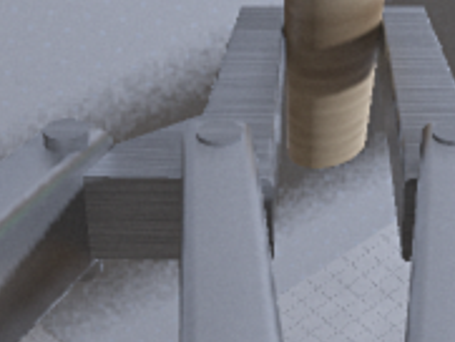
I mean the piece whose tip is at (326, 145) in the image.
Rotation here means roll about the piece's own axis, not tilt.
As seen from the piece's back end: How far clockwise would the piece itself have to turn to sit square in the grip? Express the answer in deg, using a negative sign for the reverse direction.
15
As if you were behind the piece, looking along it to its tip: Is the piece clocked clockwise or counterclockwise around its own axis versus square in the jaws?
counterclockwise
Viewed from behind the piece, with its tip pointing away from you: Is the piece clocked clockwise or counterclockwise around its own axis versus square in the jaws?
counterclockwise
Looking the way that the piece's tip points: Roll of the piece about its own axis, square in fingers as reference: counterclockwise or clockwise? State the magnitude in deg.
counterclockwise, 15°
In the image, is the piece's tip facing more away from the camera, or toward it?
away
